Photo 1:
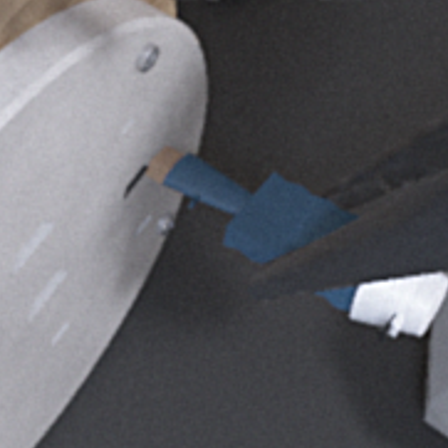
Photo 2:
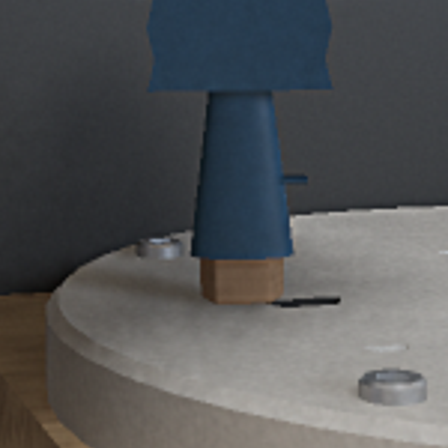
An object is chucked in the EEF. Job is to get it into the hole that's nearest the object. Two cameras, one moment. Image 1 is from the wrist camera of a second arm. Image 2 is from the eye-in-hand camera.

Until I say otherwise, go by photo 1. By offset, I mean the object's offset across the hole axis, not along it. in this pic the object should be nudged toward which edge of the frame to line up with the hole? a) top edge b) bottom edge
b
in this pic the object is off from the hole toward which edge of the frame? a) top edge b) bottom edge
a
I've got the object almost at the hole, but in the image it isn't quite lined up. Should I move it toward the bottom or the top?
bottom
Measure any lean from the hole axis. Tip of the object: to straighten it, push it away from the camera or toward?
Toward
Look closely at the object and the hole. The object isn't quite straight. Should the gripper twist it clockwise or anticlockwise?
anticlockwise
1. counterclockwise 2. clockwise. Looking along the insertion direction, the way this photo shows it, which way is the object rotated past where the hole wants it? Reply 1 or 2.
2
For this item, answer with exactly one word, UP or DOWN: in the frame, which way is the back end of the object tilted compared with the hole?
UP
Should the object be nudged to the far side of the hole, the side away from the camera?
No
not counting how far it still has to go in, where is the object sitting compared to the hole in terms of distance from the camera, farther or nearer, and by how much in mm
farther, 3.3 mm
